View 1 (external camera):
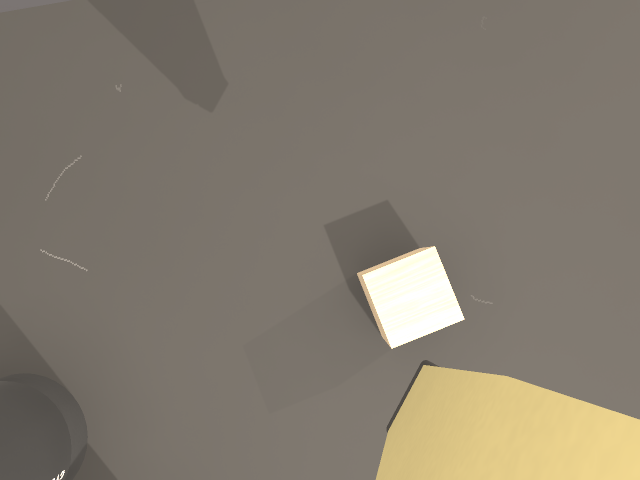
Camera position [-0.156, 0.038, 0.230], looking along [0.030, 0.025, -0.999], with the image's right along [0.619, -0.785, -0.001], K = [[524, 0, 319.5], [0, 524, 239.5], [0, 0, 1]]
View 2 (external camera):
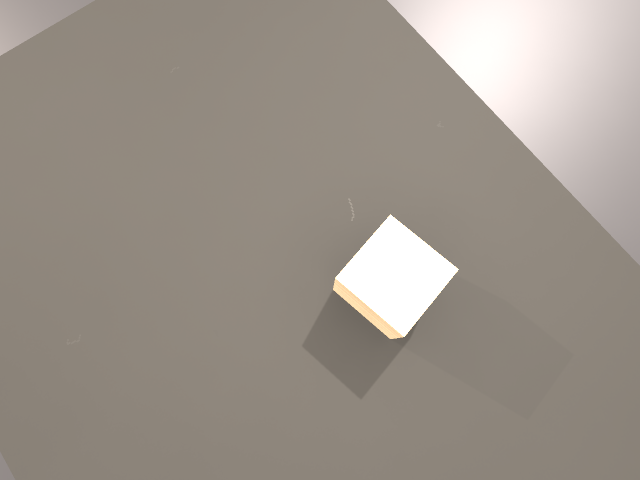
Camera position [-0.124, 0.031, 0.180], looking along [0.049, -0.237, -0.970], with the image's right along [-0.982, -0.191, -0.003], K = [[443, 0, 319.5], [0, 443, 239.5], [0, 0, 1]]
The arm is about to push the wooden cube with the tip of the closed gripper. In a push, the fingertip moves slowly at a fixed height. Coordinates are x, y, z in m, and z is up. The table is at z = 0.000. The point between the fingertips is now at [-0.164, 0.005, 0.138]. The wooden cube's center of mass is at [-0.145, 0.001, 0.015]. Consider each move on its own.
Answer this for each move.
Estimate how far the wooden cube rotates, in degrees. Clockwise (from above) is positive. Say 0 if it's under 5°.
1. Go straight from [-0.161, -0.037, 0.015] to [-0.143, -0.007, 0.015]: -34
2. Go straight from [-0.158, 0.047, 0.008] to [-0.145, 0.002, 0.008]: 0
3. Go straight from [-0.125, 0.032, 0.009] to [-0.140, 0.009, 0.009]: 0
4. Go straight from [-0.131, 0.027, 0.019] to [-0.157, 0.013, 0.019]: -42
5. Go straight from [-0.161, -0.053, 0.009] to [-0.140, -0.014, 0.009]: -34
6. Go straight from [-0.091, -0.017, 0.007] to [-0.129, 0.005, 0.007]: -33
